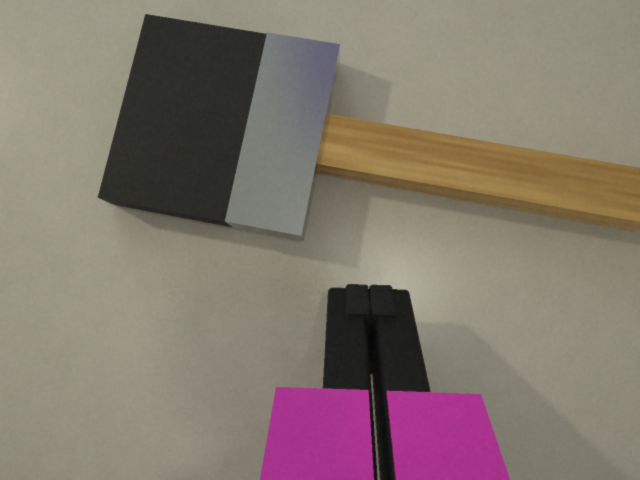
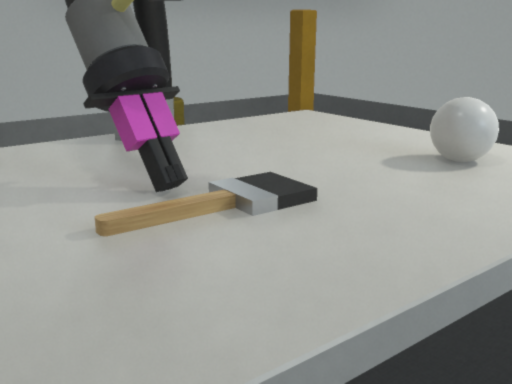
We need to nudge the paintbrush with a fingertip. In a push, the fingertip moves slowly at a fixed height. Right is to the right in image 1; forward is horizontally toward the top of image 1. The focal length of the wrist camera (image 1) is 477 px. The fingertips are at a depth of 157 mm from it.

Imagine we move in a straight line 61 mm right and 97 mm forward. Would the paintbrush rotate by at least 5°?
Yes.
